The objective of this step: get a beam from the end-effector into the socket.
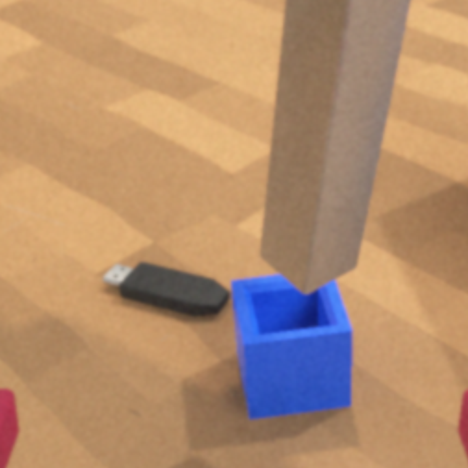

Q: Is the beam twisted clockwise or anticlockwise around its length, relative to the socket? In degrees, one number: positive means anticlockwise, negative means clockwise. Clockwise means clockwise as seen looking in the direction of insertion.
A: 32
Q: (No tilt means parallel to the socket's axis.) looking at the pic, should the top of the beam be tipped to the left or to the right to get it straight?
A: left
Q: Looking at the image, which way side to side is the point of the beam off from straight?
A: Left
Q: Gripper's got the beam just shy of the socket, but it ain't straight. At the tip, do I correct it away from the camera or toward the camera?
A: Toward
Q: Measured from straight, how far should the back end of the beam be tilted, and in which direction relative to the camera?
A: 7°, away from the camera
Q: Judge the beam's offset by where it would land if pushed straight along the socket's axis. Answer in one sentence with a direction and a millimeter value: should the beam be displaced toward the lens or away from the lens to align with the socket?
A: It should be displaced 15.1 mm away from the lens.
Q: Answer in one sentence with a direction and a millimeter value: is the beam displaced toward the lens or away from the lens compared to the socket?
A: It is displaced 15.1 mm toward the lens.
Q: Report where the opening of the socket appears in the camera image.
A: (289, 304)
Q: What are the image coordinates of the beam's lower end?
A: (308, 260)
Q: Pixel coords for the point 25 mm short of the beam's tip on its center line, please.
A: (323, 160)
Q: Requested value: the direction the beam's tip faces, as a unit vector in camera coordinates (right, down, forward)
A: [-0.06, 0.68, 0.73]
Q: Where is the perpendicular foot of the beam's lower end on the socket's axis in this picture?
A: (286, 221)
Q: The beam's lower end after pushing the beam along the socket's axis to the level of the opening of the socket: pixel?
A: (310, 345)
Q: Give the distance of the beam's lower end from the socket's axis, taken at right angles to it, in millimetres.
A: 15.8
